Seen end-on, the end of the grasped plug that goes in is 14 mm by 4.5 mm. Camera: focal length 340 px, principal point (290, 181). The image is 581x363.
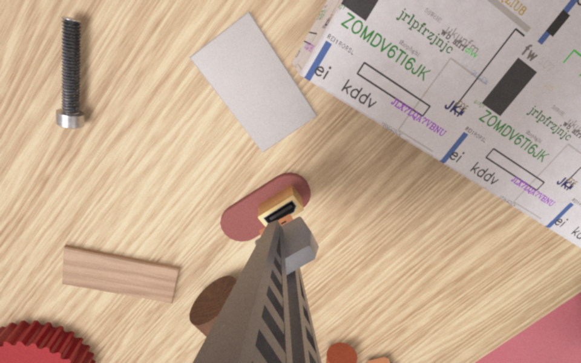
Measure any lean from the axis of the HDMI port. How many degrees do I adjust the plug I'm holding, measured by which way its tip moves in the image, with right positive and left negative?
11°

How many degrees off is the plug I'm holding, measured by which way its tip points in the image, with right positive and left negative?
-11°

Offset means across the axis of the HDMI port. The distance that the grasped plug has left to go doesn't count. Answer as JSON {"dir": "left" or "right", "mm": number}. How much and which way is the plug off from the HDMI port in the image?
{"dir": "left", "mm": 2.0}

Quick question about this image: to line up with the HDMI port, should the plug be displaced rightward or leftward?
It should be displaced rightward.

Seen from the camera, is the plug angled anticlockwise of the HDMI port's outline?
No

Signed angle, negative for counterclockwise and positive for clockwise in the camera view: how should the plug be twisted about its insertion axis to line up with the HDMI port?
-10°

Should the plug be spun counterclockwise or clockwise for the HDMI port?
Counterclockwise

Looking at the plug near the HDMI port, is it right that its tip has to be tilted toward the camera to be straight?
Yes

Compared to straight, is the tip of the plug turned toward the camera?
No

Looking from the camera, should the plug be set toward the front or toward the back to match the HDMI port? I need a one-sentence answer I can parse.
It should be set toward the front.

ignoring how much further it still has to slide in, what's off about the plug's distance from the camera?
it's too far

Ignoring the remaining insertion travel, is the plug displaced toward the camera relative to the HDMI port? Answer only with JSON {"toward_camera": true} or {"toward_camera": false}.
{"toward_camera": false}
